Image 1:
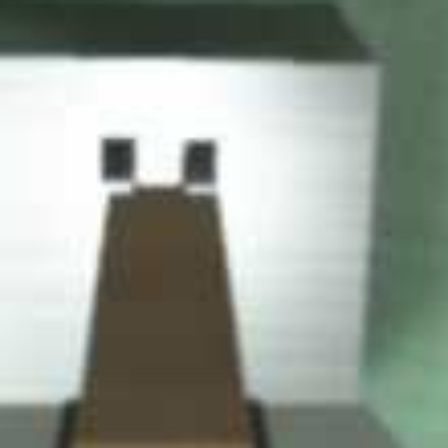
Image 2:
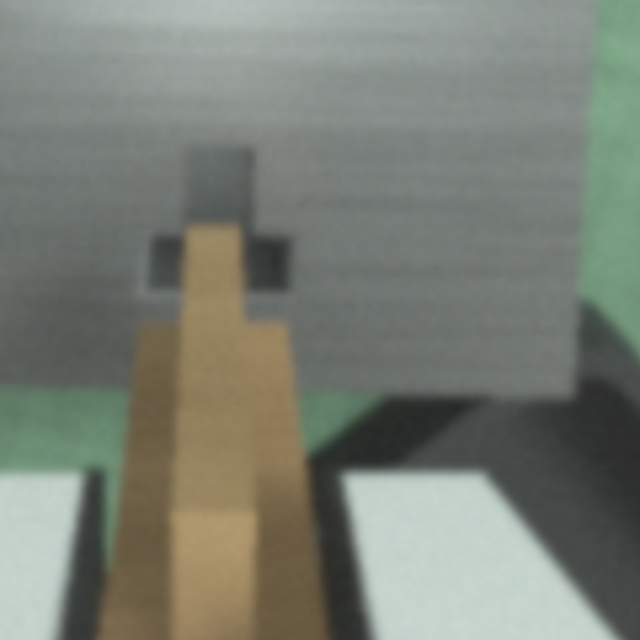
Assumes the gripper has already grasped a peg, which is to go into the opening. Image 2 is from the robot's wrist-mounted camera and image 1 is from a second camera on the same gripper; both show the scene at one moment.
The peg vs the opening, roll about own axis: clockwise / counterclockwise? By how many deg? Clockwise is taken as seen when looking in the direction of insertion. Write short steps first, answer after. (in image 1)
Across its tip, its midline runs from (106, 243) to (219, 243)
Matched to the opening, that would run from (106, 242) to (219, 244)
So it's rolled about 1° counterclockwise
So: 1 degree counterclockwise
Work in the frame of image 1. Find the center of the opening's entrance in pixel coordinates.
(158, 193)
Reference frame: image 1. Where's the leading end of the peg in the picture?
(163, 243)
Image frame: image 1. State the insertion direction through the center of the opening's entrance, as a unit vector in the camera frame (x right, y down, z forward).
[0.00, -0.24, 0.97]
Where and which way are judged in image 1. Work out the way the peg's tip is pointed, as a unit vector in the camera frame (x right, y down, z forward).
[0.00, -0.24, 0.97]
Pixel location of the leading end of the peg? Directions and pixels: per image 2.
(212, 298)
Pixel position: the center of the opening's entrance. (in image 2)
(218, 223)
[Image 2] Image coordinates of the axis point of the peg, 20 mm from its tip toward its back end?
(213, 432)
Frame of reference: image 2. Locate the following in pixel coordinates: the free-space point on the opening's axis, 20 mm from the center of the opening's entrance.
(220, 322)
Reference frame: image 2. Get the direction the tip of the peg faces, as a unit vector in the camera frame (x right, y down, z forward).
[0.00, -0.16, 0.99]
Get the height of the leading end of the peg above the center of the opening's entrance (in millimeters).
13.7
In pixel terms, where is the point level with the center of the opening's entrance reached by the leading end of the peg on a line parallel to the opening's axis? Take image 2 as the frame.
(212, 233)
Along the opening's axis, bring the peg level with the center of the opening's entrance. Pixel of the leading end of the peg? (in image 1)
(163, 185)
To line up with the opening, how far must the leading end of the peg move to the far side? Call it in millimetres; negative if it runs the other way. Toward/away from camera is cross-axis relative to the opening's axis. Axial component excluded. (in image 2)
-0.7
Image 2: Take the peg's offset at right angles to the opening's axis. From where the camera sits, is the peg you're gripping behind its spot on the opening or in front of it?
Behind
